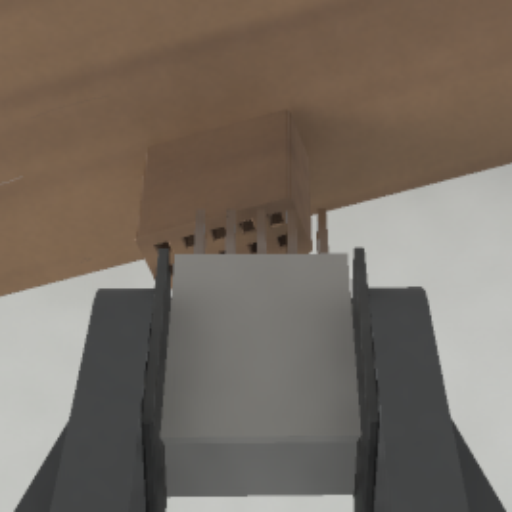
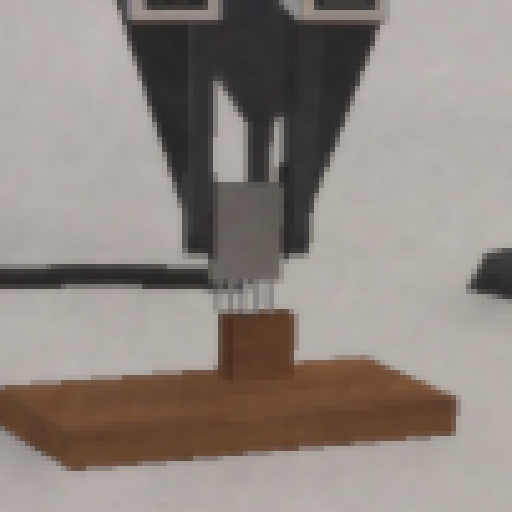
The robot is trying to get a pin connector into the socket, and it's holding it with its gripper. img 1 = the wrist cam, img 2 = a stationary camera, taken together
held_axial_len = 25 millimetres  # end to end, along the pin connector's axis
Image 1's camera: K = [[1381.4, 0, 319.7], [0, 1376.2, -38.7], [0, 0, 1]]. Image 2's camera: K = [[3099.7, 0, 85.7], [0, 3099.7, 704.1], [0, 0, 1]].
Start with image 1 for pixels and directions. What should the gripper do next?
Twist the pin connector 19° anticlockwise, as seen from its back end. Move the pin connector 3.1 mm to the left and 3.2 mm further from the camera. Then slide it straight in.
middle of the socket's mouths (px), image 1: [224, 245]
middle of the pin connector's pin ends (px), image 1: [261, 223]
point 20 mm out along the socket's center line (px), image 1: [216, 427]
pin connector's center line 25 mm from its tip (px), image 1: [260, 465]
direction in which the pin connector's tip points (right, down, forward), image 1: [-0.04, -0.51, 0.86]
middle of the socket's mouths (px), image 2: [257, 313]
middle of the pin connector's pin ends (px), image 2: [243, 312]
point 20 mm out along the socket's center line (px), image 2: [260, 213]
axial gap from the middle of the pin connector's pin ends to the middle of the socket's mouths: 0.9 mm
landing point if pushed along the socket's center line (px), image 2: [243, 317]
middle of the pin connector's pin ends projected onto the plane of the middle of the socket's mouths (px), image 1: [261, 216]
